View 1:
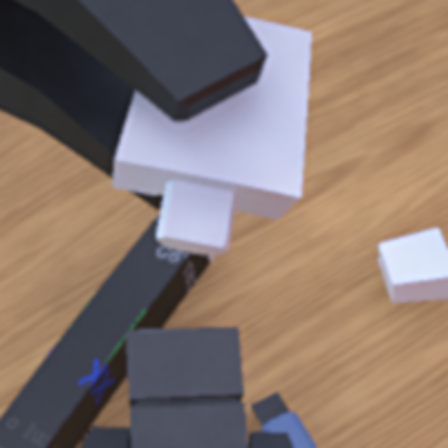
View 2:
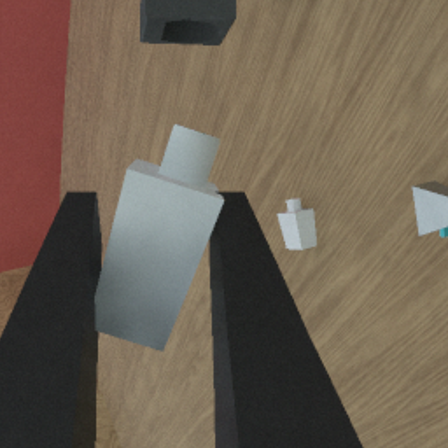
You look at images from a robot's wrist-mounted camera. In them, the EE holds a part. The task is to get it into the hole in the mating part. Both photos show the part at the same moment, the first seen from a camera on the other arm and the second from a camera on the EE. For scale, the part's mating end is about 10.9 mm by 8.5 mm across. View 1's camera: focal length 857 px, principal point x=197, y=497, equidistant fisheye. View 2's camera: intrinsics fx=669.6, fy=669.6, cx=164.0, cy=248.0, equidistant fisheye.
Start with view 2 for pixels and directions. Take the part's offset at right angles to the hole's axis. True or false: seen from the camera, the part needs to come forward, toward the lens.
True
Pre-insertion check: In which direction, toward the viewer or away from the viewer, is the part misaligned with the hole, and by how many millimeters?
Away from the viewer, 2.8 mm
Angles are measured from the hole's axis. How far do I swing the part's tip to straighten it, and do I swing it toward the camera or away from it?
11°, away from the camera
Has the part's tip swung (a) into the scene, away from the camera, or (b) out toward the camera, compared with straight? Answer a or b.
b
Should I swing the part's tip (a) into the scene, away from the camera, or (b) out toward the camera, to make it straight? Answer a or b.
a
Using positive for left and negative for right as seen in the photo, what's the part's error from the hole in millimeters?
-0.9 mm
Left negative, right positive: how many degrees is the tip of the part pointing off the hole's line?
18°
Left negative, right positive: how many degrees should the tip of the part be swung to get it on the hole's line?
-18°
